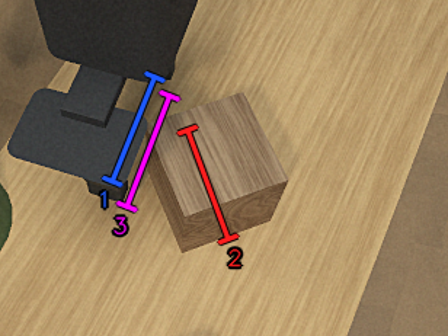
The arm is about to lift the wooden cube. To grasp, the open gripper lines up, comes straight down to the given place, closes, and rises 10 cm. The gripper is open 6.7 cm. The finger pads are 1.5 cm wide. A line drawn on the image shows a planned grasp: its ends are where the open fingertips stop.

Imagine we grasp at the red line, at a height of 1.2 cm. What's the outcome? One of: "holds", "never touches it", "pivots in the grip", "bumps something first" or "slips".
holds
